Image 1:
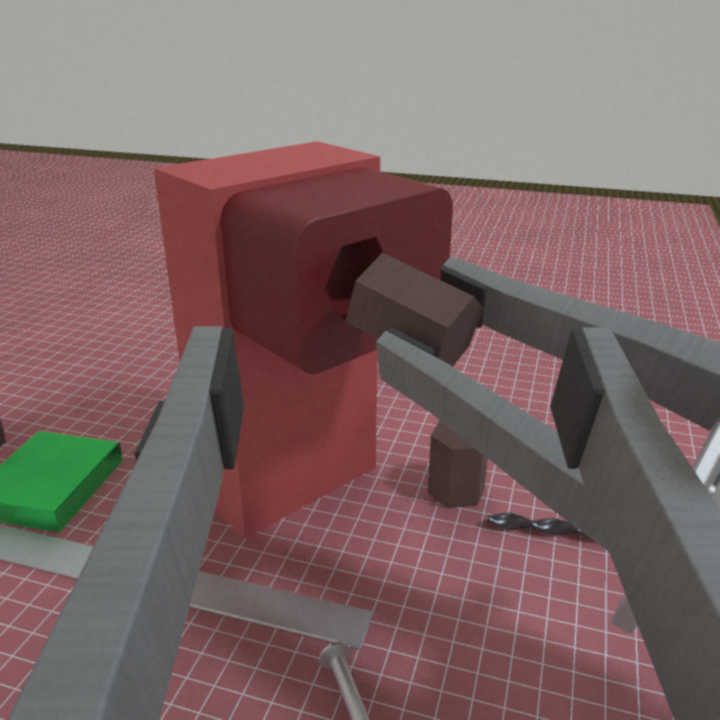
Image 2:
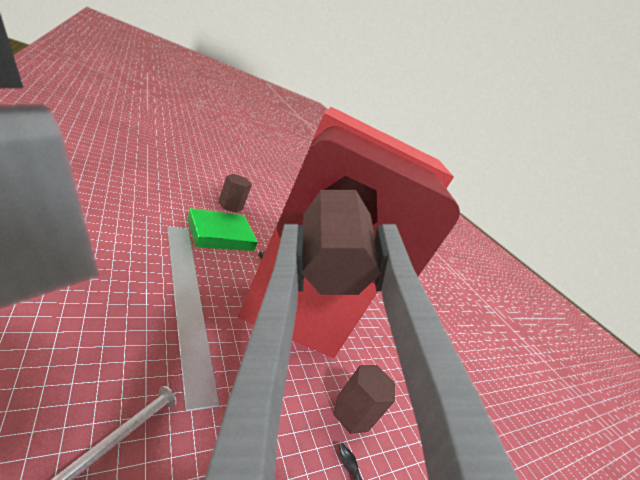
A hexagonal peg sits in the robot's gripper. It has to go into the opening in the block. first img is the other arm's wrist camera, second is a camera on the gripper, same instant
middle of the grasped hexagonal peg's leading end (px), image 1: (371, 292)
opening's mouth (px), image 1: (359, 278)
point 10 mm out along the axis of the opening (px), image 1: (377, 286)
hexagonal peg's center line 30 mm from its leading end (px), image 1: (444, 329)
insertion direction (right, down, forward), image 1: [-0.66, -0.35, 0.66]
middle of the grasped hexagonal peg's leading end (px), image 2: (336, 214)
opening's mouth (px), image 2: (347, 208)
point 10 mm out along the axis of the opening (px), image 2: (346, 216)
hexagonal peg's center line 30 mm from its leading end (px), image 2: (340, 261)
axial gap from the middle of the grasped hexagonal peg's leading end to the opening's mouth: 12.1 mm
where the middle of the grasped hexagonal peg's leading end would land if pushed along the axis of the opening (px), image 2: (338, 205)
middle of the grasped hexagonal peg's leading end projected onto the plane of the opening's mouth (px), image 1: (349, 282)

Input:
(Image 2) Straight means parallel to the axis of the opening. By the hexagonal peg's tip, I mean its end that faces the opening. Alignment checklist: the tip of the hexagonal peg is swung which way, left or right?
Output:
left

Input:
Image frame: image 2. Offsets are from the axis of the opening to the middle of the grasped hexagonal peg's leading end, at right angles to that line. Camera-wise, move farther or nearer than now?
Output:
Farther

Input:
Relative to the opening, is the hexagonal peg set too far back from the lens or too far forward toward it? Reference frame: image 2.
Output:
Too far forward toward the lens, 0.9 mm.

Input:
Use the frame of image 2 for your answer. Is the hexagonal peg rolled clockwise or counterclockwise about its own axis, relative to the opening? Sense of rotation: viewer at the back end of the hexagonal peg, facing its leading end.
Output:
counterclockwise

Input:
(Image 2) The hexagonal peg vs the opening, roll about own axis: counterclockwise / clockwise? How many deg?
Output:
counterclockwise, 23 degrees

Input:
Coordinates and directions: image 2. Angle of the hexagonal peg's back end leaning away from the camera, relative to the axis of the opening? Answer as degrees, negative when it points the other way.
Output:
16

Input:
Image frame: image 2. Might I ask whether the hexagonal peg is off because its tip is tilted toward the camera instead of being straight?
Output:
Yes

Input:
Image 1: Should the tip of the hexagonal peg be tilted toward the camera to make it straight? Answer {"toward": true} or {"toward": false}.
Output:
{"toward": false}

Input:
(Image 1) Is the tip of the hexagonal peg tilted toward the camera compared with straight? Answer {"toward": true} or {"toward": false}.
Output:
{"toward": true}

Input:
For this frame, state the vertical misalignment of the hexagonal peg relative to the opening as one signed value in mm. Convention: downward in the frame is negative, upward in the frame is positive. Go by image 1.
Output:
-2.9 mm

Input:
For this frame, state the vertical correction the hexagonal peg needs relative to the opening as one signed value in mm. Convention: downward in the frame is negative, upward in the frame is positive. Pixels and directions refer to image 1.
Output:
+2.9 mm
